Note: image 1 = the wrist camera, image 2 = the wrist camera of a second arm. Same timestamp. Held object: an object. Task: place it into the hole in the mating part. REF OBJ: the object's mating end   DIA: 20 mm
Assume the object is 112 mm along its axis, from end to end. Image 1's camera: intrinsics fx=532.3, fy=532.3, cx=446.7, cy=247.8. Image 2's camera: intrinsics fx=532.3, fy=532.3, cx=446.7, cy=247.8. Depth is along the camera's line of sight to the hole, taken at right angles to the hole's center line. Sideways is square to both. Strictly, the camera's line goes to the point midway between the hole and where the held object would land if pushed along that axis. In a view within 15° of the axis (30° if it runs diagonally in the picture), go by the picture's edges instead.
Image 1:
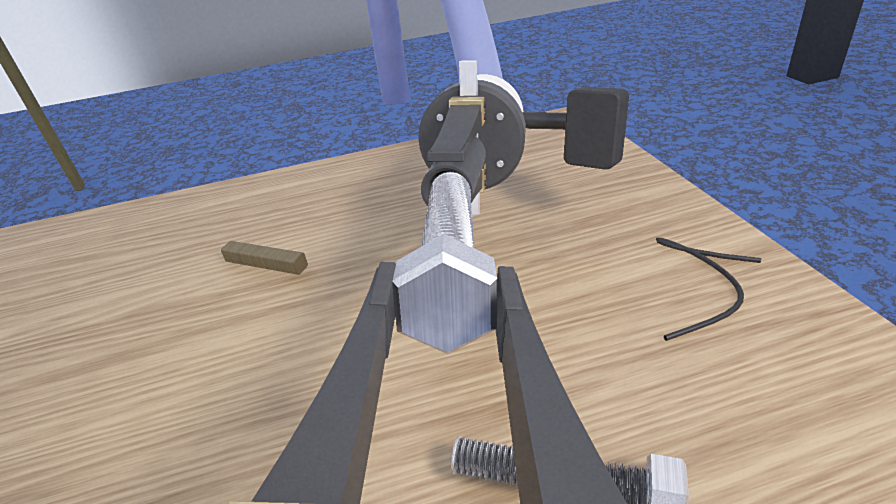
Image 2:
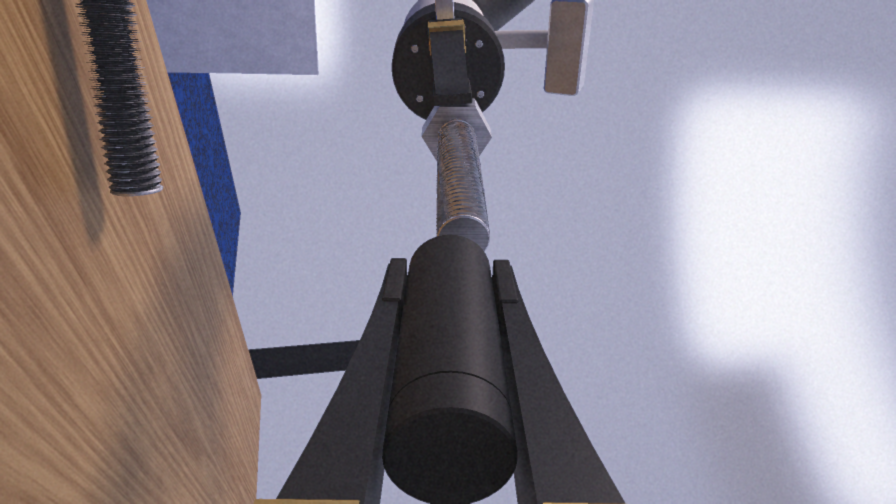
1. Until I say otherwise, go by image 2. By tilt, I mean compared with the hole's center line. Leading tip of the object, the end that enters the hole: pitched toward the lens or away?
Away

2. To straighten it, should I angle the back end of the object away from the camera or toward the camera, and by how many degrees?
Away from the camera, 7.7 degrees

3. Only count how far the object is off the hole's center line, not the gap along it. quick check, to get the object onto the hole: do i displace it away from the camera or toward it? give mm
away from the camera, 4.3 mm

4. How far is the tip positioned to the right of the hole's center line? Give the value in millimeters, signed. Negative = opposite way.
+5.2
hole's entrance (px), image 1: (446, 190)
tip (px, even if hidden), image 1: (450, 190)
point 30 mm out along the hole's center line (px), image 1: (436, 210)
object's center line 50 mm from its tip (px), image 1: (448, 230)
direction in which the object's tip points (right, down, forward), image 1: [0.02, -0.42, 0.91]
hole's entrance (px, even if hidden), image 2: (449, 271)
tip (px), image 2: (463, 239)
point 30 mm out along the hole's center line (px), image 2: (449, 234)
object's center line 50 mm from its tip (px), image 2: (459, 177)
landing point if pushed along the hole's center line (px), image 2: (464, 259)
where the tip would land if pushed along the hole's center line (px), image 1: (454, 181)
